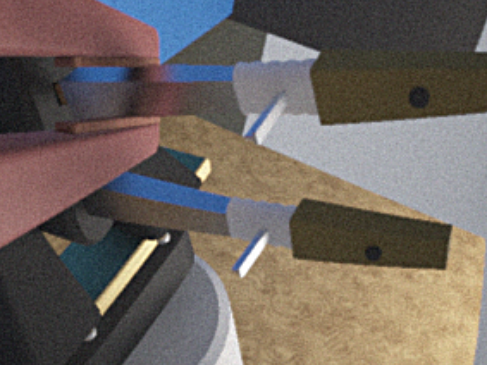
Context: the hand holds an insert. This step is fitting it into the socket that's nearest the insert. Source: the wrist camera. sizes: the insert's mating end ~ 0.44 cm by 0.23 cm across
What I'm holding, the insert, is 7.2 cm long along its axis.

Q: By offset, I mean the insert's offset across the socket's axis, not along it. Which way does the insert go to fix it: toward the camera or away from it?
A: Away from the camera, 1.4 mm.
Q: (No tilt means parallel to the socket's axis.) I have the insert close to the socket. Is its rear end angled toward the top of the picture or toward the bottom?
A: Top
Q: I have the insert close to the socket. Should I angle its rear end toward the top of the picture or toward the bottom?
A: Bottom
